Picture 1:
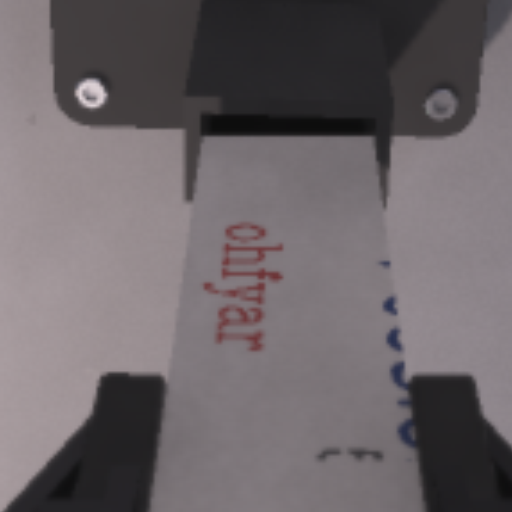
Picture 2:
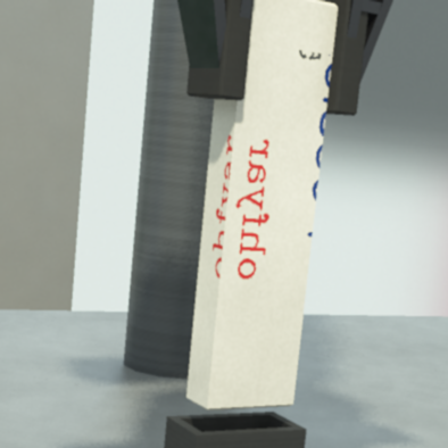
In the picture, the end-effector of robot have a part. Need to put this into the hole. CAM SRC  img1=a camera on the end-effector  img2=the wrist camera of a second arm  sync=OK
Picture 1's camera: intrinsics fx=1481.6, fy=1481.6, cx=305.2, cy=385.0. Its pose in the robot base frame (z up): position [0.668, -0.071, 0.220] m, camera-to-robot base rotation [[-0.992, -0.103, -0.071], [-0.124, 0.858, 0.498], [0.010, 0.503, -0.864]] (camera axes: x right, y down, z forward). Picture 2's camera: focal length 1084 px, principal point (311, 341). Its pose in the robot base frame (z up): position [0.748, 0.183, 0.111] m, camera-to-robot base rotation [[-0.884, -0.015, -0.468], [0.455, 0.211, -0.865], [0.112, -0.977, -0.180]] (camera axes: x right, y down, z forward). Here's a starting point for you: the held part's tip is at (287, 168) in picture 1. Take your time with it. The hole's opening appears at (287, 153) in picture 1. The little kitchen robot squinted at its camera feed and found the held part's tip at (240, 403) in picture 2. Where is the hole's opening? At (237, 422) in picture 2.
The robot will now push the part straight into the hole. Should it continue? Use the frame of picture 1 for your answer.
Yes. It's lined up and straight, so guide it straight in.

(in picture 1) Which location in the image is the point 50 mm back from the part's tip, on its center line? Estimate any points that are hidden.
(287, 384)

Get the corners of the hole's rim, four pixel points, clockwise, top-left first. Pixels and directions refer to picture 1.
(201, 113), (375, 118), (371, 192), (201, 187)

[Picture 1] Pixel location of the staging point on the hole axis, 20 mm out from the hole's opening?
(287, 222)

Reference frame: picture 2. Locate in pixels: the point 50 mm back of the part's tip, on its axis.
(266, 147)

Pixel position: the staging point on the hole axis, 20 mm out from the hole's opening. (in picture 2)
(247, 324)

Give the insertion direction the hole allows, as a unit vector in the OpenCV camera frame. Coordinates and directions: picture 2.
[-0.11, 0.98, 0.18]

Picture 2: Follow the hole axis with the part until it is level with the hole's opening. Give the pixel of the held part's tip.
(238, 423)

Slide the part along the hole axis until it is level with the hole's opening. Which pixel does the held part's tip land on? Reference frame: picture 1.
(287, 155)

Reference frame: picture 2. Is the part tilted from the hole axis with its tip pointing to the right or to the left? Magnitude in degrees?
0°
